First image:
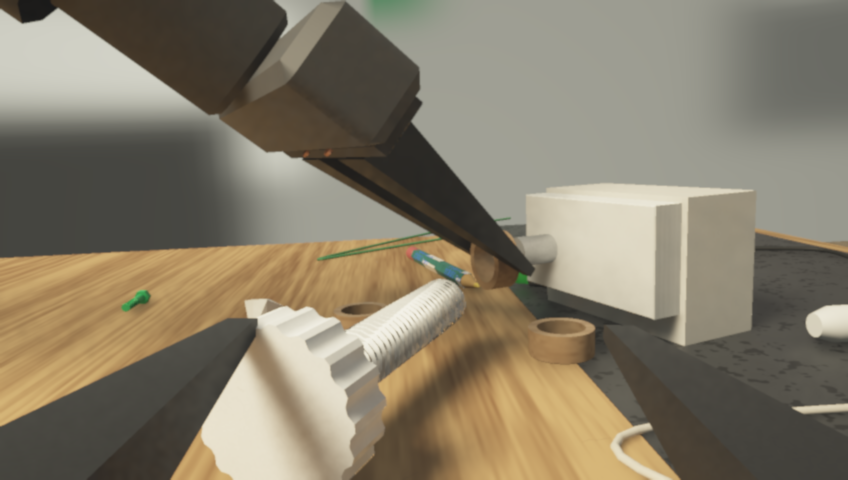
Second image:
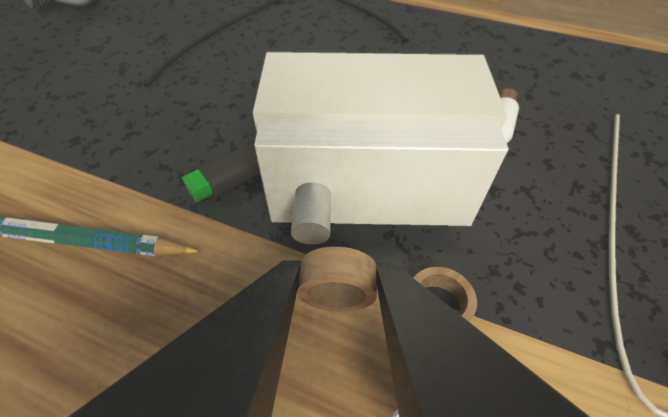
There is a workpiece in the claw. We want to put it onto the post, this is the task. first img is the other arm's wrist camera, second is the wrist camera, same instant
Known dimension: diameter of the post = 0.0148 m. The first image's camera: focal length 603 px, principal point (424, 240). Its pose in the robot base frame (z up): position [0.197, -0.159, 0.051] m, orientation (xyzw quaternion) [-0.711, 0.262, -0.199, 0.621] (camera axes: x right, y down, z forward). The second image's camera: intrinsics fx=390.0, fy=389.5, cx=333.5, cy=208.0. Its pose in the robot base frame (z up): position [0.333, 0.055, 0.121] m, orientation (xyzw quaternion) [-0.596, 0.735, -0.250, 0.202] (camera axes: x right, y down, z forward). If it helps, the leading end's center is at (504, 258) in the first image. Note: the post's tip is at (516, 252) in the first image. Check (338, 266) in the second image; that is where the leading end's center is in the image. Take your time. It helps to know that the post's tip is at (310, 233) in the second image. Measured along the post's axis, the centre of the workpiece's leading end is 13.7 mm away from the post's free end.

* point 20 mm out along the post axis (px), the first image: (481, 256)
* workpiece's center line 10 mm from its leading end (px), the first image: (486, 260)
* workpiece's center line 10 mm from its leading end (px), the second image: (336, 292)
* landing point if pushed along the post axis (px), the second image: (338, 234)
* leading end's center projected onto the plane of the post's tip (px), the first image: (529, 255)

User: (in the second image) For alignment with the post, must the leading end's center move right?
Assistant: no

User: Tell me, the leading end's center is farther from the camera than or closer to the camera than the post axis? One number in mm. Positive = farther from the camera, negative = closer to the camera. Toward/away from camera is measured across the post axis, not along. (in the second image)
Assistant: -1

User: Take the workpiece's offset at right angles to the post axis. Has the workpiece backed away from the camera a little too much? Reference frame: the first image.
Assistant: No

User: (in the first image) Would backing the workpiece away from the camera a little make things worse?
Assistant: No

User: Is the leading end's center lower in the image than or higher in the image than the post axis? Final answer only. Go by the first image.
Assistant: lower
